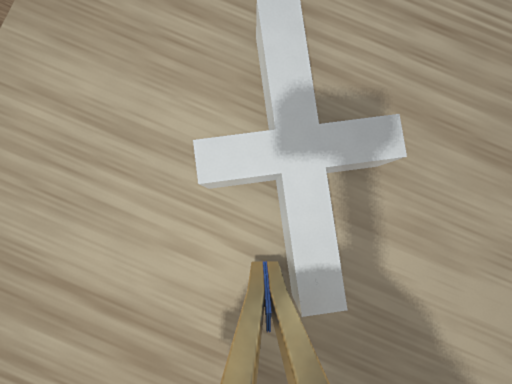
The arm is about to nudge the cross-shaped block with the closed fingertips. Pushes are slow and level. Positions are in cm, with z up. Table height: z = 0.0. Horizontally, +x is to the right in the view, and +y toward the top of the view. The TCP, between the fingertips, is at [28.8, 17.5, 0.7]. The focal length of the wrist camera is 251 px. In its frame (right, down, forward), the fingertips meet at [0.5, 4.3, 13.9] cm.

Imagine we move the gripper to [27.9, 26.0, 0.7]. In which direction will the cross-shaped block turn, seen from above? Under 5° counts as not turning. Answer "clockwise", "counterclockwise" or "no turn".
clockwise
